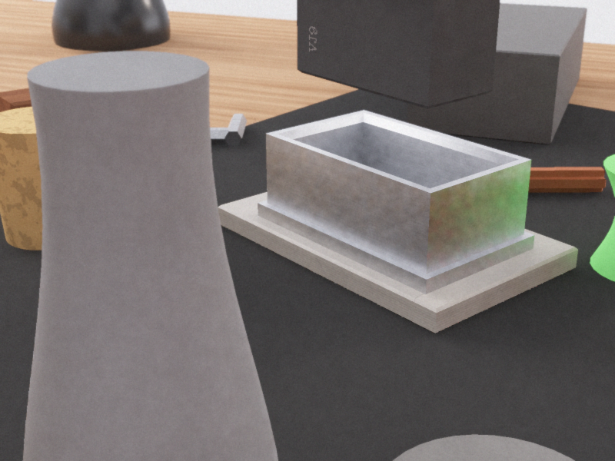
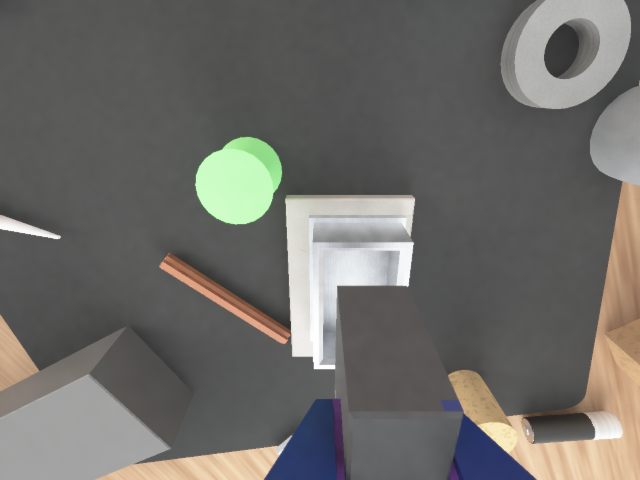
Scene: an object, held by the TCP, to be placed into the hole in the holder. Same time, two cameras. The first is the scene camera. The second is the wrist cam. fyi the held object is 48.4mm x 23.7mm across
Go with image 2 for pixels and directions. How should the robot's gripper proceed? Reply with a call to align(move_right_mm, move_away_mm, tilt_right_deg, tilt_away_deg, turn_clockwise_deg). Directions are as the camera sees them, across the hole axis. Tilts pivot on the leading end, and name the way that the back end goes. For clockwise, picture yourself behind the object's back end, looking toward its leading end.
align(-1.2, -0.6, 0, 0, 0)
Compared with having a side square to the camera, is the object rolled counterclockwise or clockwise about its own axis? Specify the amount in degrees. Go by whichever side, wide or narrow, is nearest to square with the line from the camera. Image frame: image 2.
Clockwise, 12 degrees
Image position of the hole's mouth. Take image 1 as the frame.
(392, 146)
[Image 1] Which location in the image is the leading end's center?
(390, 82)
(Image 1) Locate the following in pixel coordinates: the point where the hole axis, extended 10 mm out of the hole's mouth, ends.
(394, 110)
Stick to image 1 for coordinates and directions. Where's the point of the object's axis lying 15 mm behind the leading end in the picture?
(392, 25)
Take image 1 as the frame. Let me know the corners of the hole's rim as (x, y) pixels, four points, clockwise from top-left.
(286, 134), (363, 115), (508, 159), (429, 184)
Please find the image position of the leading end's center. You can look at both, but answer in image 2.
(367, 340)
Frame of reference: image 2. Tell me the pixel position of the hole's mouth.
(359, 311)
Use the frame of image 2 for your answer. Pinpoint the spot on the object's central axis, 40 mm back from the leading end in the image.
(387, 442)
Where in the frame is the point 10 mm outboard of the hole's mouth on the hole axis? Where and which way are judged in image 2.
(361, 326)
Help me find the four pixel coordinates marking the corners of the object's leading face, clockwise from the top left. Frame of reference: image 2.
(339, 286), (403, 286), (391, 387), (336, 387)
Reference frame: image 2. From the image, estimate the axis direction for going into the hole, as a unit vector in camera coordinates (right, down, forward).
[0.00, -0.41, 0.91]
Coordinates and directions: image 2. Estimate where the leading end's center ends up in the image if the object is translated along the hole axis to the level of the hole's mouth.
(362, 312)
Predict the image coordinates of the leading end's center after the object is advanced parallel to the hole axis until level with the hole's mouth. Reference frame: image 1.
(388, 146)
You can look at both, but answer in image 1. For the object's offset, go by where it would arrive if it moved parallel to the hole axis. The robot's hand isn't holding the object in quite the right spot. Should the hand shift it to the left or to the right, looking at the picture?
It should shift it to the right.
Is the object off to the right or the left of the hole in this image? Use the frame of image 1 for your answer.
The left
